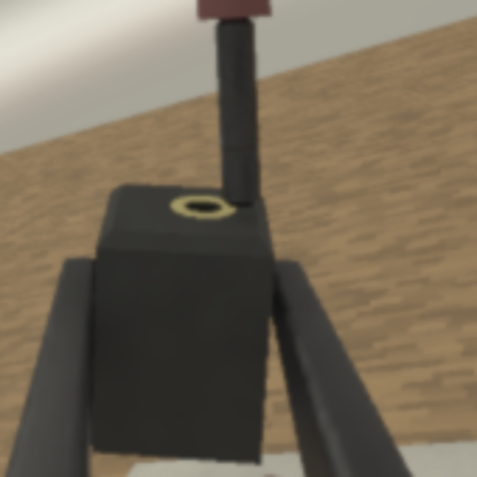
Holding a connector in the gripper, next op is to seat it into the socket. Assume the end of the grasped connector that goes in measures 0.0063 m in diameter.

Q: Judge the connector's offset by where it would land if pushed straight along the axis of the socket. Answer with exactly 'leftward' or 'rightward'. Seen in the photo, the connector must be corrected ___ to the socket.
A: leftward
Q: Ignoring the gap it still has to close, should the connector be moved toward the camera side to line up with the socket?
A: No
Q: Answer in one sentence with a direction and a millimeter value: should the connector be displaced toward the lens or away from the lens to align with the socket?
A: It should be displaced 4.6 mm away from the lens.
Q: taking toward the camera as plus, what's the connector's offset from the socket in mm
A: +4.6 mm
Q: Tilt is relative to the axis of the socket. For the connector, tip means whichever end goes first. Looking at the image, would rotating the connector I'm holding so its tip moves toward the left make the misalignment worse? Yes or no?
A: No
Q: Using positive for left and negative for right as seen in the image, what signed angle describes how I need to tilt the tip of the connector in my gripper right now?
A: 5°
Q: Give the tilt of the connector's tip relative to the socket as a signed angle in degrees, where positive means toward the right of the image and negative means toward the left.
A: +5°
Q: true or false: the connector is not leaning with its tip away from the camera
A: true
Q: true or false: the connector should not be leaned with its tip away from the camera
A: false
